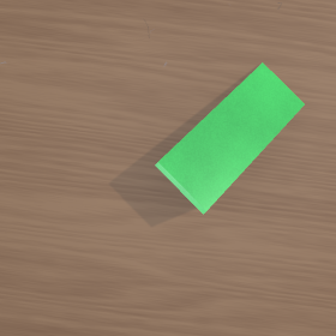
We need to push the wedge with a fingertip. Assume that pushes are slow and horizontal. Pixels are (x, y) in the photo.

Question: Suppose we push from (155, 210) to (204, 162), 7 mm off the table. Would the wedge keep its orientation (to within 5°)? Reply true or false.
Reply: true
